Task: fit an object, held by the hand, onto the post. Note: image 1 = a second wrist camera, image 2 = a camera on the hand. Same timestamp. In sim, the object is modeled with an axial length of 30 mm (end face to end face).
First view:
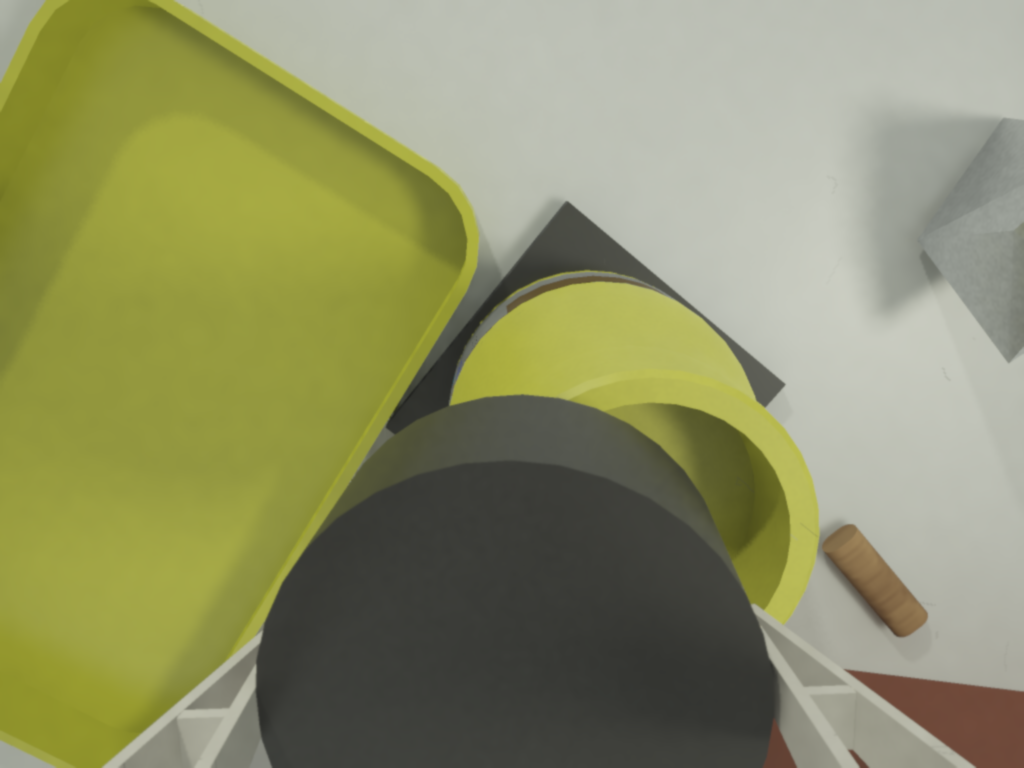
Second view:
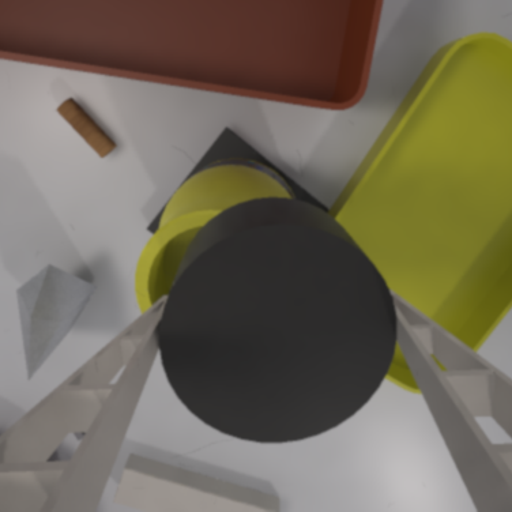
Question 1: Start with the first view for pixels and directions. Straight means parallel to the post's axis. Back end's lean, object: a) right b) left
b
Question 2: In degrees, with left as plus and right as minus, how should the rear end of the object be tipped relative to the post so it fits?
-5°
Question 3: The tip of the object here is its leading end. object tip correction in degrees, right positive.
-5
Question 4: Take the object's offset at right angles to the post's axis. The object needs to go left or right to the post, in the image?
Right
